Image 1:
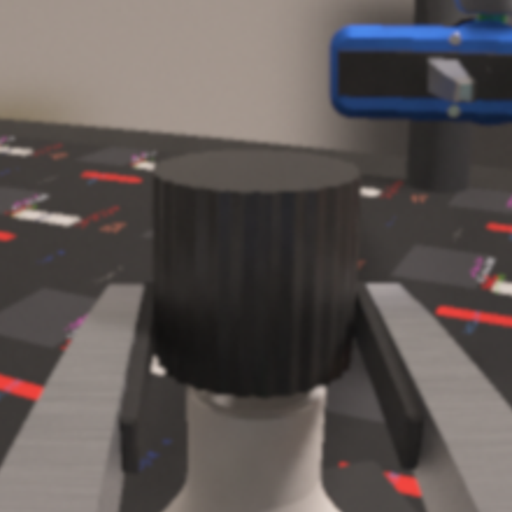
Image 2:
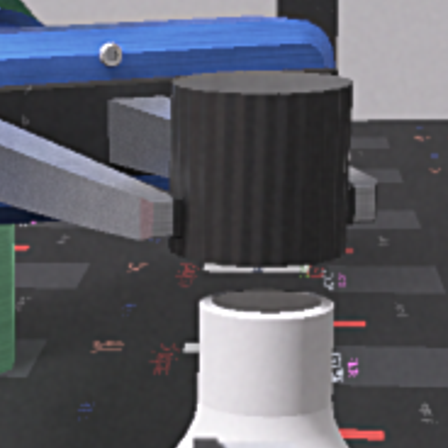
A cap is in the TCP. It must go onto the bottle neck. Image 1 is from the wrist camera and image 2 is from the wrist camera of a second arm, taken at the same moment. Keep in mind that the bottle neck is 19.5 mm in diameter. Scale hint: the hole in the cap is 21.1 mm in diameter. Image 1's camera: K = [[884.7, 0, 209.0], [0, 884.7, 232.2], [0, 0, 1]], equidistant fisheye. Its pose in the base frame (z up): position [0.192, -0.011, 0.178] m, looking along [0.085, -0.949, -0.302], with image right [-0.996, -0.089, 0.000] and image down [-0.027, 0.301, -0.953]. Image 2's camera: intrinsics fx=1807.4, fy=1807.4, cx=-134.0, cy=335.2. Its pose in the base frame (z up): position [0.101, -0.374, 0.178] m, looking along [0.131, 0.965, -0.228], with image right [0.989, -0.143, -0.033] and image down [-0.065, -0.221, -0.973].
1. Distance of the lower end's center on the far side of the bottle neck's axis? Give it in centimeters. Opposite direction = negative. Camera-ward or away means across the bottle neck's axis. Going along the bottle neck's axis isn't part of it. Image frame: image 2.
0.51
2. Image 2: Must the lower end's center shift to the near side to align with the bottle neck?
Yes
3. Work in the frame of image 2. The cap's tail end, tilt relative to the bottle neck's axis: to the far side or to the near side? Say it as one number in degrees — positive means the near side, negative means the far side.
2
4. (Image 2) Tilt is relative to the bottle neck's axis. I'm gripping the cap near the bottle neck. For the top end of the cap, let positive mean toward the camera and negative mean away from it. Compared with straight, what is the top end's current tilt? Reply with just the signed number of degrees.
2
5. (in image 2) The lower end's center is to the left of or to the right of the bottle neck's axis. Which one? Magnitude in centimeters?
Left, 0.16 cm
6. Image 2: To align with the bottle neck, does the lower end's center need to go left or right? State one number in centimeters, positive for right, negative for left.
0.16
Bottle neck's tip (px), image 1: (256,383)
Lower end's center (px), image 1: (253,355)
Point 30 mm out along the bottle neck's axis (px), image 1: (260,176)
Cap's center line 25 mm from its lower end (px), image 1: (256,169)
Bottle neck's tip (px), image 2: (266,301)
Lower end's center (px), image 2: (256,248)
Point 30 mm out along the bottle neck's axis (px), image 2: (270,99)
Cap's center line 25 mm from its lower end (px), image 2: (261,82)
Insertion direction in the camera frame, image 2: [0.03, 0.97, 0.23]
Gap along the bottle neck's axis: 0.71 cm
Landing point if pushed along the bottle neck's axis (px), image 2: (255,294)
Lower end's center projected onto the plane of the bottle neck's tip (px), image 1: (252,401)
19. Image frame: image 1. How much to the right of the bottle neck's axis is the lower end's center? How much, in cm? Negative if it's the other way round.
-0.05
